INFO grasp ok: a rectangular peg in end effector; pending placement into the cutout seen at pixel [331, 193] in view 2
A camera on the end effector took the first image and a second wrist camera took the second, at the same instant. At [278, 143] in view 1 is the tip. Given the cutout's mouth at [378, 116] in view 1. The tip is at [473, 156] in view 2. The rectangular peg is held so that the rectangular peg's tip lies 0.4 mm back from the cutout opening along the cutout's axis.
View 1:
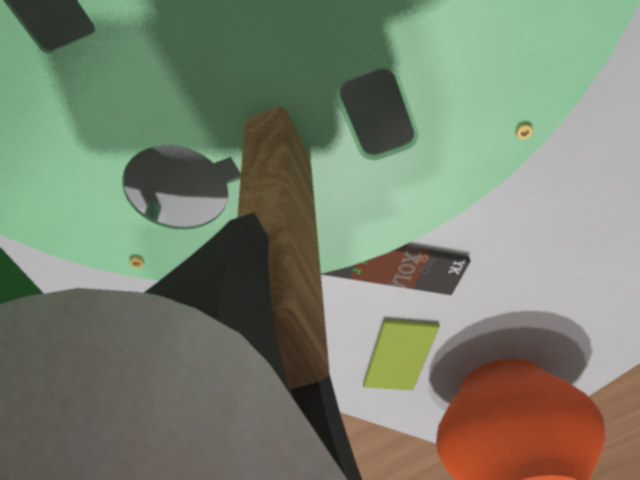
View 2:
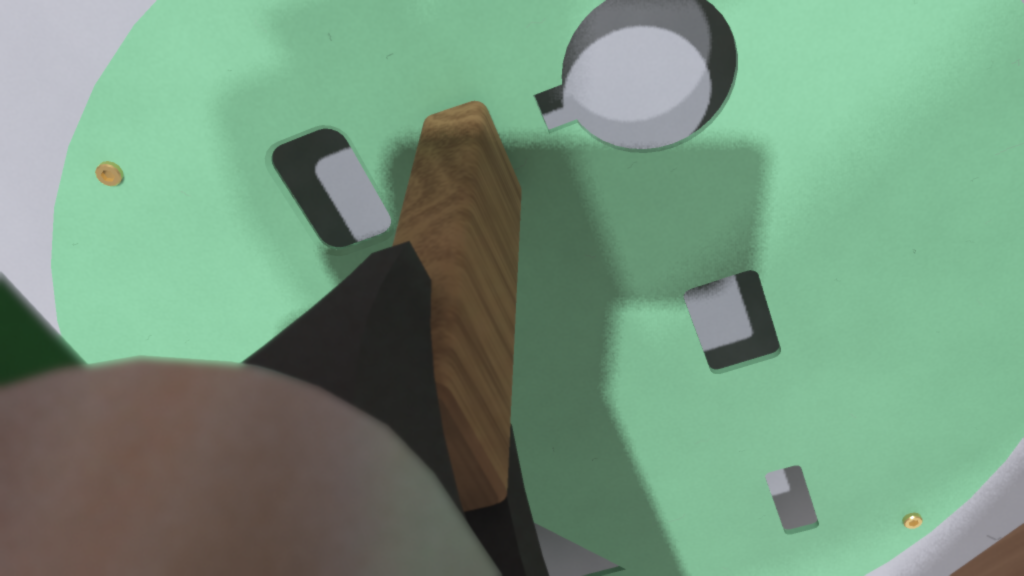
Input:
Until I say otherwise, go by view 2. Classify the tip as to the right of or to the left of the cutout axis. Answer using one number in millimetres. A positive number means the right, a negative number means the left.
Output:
23
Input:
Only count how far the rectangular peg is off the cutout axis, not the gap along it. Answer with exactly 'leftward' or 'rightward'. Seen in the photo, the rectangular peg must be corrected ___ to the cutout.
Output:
leftward
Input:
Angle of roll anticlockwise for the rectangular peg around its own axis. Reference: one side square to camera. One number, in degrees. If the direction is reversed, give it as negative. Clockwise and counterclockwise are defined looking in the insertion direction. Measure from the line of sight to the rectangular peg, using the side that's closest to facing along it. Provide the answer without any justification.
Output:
29
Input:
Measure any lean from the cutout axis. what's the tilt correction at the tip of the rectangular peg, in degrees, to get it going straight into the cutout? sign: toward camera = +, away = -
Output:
-2°
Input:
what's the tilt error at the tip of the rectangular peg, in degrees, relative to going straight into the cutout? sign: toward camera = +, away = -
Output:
+2°
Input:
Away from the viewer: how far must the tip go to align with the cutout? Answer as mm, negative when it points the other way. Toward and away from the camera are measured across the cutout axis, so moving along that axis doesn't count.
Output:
14
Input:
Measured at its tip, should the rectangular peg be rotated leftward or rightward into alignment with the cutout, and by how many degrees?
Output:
Leftward, 2°
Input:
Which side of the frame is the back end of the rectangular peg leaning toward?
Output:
Left
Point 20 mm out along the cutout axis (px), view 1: [386, 159]
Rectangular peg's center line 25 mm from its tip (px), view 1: [279, 199]
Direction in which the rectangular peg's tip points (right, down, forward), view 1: [-0.07, -0.64, 0.76]
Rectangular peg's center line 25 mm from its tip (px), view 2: [462, 234]
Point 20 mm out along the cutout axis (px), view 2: [312, 254]
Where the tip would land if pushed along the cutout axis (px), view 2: [474, 155]
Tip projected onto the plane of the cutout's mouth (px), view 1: [279, 142]
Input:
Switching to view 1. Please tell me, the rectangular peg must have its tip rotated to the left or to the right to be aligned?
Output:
To the right.
